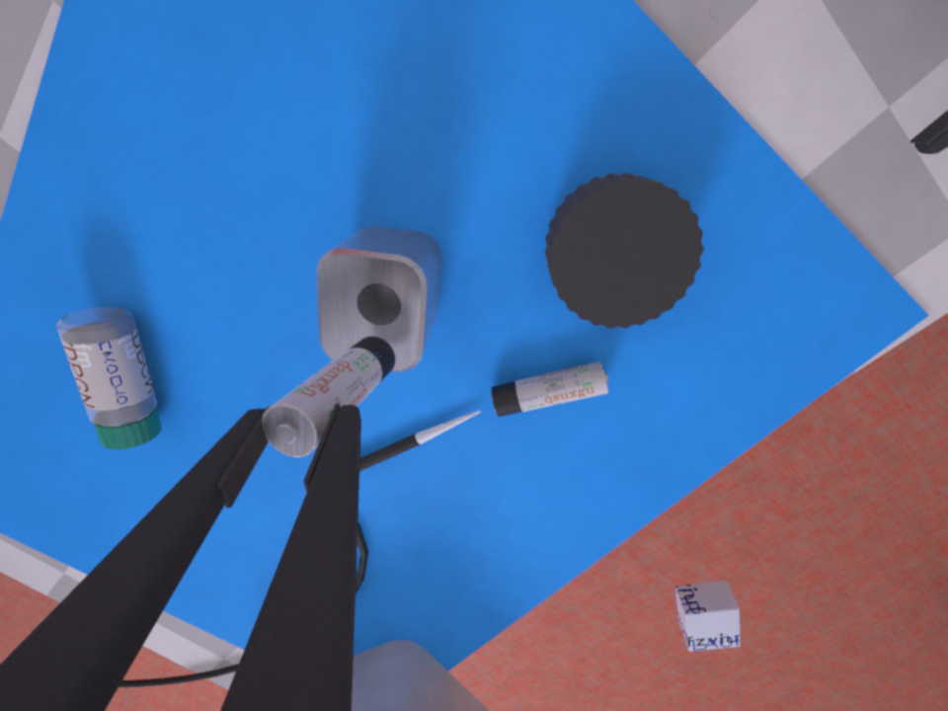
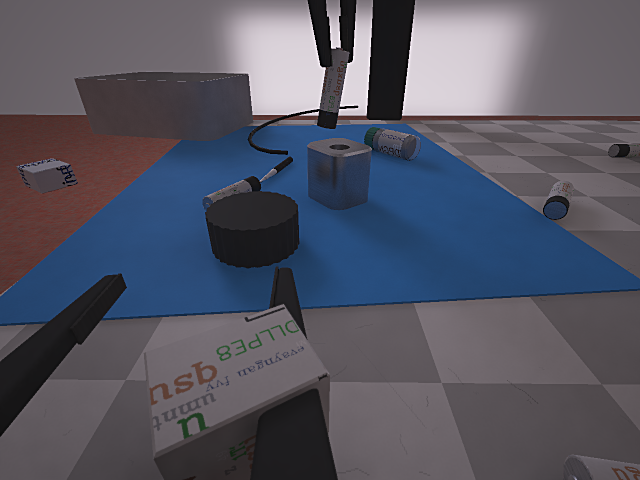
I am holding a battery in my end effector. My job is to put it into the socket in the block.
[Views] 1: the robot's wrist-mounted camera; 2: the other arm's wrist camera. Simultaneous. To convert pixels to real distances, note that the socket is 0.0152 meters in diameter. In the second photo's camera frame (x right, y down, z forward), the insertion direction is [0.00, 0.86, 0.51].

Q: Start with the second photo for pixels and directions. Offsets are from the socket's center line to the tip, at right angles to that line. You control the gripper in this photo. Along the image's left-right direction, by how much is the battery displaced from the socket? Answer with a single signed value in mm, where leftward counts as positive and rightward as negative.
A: +10.1 mm
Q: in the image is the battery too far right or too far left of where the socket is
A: too far left
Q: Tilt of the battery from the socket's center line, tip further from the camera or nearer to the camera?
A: nearer
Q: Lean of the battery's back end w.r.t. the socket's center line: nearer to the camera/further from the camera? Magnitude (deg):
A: 3 degrees further
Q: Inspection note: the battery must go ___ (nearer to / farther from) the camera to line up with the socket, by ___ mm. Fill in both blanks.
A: Nearer to, 9.1 mm
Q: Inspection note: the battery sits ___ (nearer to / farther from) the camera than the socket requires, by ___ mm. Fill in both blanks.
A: Farther from, 9.1 mm
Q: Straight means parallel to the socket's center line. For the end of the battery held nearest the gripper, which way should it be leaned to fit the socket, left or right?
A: left
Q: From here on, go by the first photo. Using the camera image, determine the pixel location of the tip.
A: (375, 356)
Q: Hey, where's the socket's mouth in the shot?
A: (378, 304)
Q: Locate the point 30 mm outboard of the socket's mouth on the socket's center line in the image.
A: (352, 339)
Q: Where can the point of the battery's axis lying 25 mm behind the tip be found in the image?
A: (339, 387)
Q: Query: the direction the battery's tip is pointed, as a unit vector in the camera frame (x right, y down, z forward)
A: [0.21, -0.36, 0.91]
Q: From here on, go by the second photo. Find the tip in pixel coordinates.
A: (326, 127)
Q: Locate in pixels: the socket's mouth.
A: (339, 147)
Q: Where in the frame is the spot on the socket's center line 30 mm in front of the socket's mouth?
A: (340, 103)
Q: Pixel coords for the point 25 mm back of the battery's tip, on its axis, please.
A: (332, 90)
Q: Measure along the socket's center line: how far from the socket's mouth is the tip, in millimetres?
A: 12.3 mm
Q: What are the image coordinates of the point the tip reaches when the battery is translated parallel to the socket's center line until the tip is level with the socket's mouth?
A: (326, 143)
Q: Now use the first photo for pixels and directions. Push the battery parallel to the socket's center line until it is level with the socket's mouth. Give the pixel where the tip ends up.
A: (384, 341)
